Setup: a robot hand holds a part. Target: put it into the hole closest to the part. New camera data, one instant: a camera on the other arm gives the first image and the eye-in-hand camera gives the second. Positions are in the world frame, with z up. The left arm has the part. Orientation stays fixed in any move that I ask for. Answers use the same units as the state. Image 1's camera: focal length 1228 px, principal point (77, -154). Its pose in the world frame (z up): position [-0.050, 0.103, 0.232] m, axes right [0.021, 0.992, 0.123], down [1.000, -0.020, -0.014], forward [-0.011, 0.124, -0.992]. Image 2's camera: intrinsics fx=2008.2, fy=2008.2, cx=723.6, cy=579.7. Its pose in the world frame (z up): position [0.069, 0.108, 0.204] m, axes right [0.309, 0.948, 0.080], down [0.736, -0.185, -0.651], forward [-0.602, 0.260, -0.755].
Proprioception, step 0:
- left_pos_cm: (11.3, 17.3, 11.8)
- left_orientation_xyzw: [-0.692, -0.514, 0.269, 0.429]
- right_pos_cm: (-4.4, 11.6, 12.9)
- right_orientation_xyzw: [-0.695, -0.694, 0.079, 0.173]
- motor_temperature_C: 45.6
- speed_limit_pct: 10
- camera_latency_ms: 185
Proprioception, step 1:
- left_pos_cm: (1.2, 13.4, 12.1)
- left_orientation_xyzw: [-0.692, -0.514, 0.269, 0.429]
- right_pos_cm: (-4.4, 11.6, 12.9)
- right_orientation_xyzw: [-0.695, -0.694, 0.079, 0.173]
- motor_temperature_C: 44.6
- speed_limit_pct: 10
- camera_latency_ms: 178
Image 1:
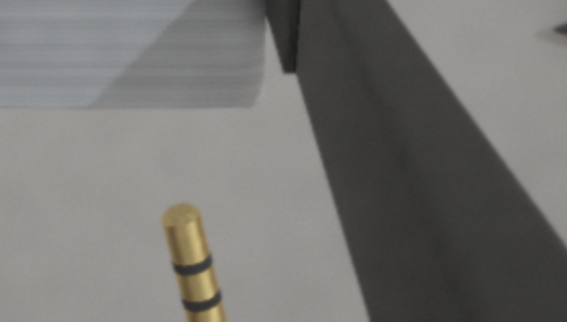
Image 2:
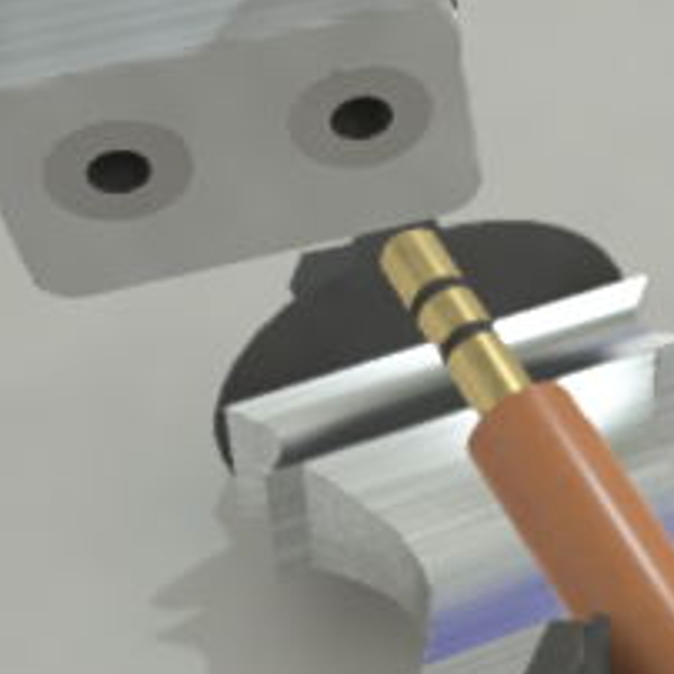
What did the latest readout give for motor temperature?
44.6 C
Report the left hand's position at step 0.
(11.3, 17.3, 11.8)
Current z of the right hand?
12.9 cm
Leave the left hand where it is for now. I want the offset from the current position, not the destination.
(0.0, 0.0, 0.0)
